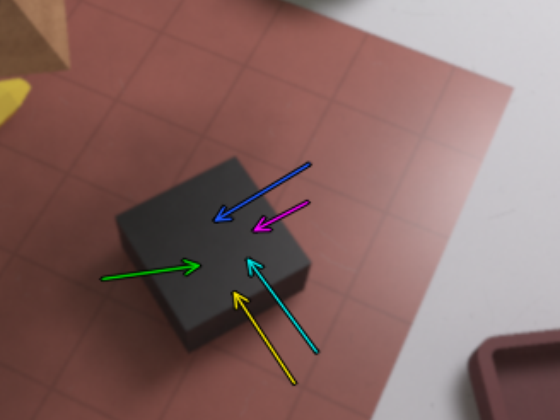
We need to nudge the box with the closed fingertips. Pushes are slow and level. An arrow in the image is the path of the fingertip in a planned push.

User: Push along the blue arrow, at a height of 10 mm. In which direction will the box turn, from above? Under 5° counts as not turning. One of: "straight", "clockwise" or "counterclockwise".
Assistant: counterclockwise
